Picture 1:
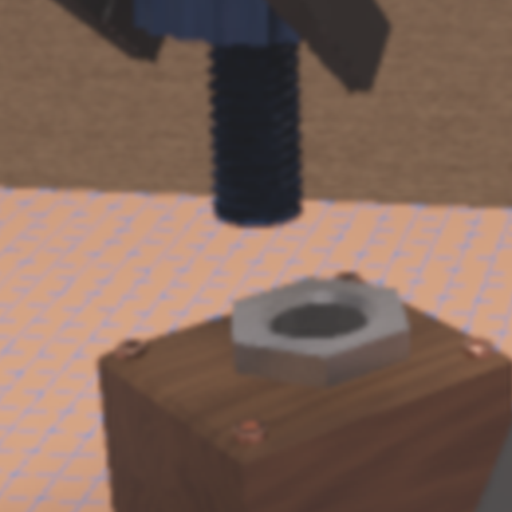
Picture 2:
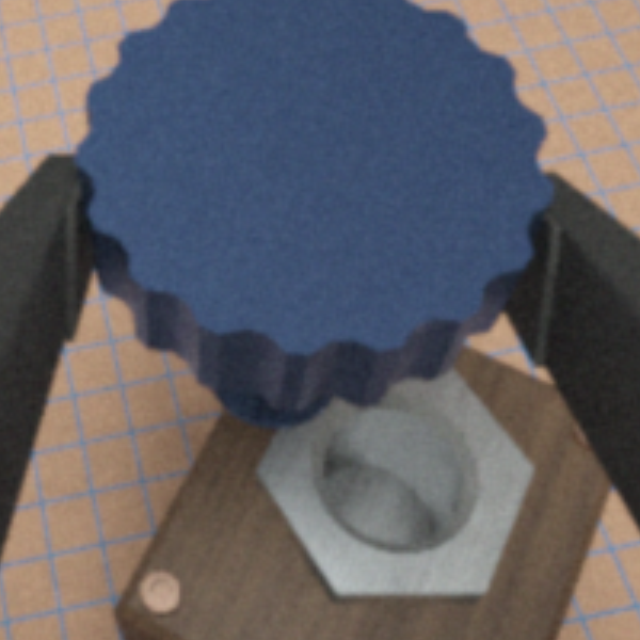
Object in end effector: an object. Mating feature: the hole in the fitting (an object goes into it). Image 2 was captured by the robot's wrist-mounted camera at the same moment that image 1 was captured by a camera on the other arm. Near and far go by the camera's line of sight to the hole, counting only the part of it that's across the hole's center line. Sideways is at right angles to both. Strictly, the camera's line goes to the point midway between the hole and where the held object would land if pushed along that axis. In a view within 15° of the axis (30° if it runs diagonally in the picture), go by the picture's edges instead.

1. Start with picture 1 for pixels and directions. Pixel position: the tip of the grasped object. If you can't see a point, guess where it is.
(258, 214)
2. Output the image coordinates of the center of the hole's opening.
(318, 314)
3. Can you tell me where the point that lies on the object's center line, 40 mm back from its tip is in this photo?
(252, 30)
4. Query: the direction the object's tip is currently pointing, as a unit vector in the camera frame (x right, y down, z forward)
[-0.01, 0.95, 0.32]
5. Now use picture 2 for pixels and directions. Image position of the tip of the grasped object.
(271, 367)
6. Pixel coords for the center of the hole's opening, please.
(394, 470)
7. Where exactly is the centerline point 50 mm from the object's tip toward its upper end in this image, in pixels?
(302, 174)
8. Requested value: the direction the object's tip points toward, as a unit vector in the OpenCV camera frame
[0.08, 0.57, 0.82]
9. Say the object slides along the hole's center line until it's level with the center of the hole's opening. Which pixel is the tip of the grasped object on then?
(266, 407)
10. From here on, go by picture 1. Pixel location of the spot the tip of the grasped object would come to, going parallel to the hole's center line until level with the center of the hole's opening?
(262, 284)
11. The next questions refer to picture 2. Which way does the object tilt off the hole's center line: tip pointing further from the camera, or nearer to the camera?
Nearer
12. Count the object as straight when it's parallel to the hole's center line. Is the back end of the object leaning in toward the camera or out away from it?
away
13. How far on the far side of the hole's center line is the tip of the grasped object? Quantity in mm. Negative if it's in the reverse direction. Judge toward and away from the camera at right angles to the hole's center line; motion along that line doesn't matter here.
+3
